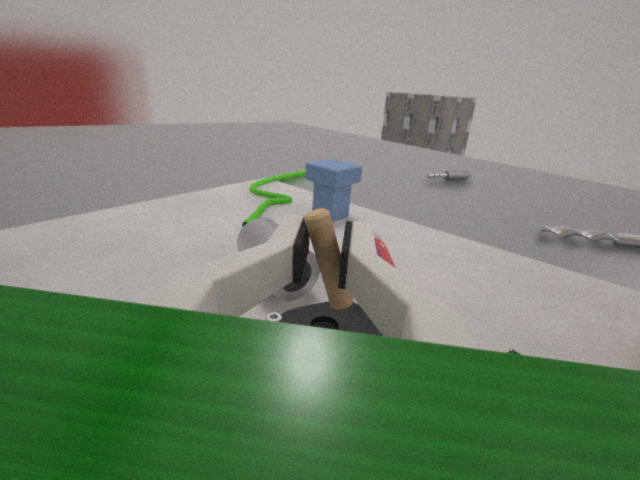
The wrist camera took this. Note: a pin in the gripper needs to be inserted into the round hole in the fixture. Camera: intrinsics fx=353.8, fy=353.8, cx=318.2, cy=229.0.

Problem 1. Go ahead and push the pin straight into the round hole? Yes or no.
No. Tilt the pin's rear end 19 degrees to the right, pivoting on its tip. Shift the pin 0.0059 m to the left. Then slide it straight in.
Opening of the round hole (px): [324, 324]
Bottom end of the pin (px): [342, 304]
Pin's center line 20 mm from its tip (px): [328, 256]
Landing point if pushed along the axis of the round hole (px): [340, 326]
